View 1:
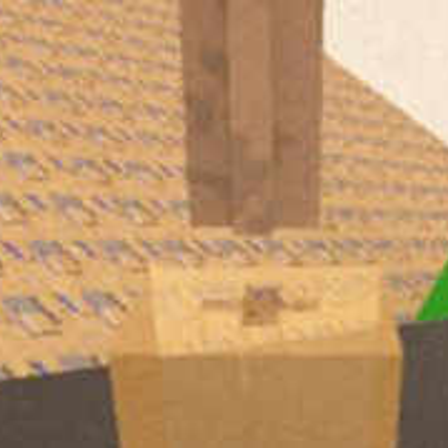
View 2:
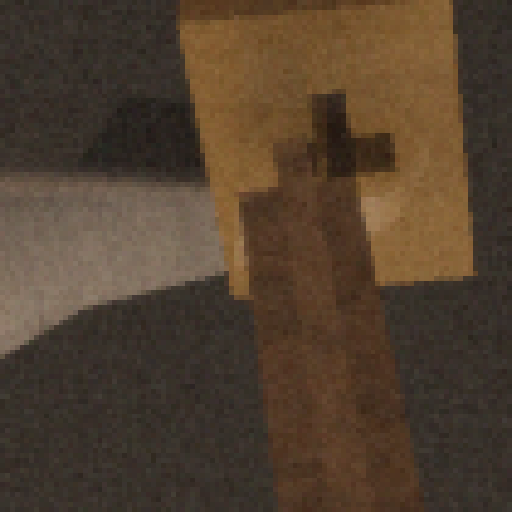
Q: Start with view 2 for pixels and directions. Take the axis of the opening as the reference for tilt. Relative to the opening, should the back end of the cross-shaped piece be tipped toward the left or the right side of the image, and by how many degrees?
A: Toward the left side, 5 degrees

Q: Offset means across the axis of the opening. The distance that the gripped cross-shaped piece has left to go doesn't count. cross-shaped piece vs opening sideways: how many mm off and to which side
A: 2.7 mm, left
